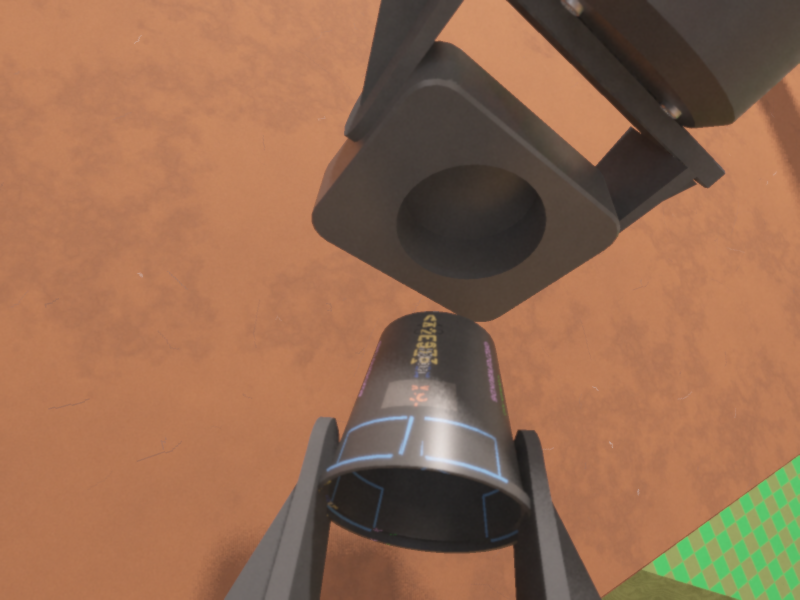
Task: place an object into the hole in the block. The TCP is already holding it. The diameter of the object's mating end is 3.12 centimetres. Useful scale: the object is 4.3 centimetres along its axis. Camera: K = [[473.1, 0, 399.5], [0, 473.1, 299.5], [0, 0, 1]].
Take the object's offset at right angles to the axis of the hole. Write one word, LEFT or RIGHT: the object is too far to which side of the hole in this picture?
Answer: LEFT

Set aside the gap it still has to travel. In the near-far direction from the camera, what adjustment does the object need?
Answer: Move it nearer the camera.

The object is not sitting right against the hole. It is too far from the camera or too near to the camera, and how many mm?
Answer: Too far from the camera, by 22.2 mm.

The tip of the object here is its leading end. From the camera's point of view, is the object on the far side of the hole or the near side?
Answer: The far side

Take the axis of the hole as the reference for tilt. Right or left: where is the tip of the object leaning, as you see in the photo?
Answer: right

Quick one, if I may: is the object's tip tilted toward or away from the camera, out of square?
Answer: Away

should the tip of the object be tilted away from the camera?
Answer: no
